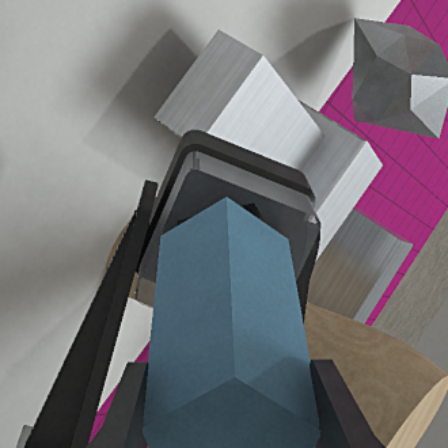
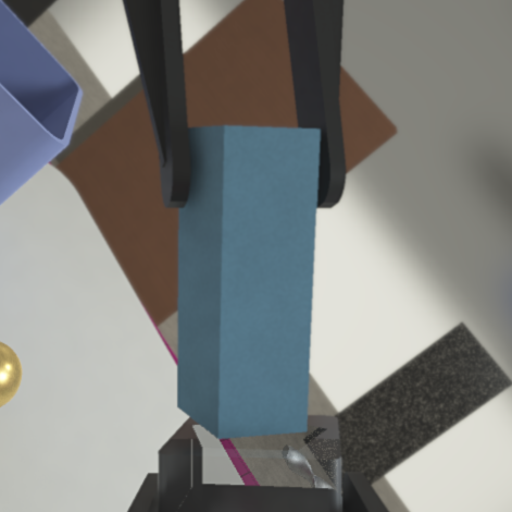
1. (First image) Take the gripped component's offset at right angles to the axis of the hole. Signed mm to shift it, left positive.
-0.7 mm
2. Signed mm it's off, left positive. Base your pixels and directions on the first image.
0.7 mm
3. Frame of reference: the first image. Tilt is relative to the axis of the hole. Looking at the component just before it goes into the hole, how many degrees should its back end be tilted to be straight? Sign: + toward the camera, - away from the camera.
+10.2°
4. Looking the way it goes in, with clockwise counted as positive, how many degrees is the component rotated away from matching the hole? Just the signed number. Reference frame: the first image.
-21.0
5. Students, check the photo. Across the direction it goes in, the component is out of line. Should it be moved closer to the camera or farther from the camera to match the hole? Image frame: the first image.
Farther
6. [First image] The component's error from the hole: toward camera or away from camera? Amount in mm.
Toward camera, 3.0 mm.
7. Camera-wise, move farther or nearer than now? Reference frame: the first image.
Farther
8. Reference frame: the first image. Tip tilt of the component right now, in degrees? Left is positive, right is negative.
-2.1°
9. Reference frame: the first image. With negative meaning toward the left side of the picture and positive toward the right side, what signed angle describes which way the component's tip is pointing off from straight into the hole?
+2.1°
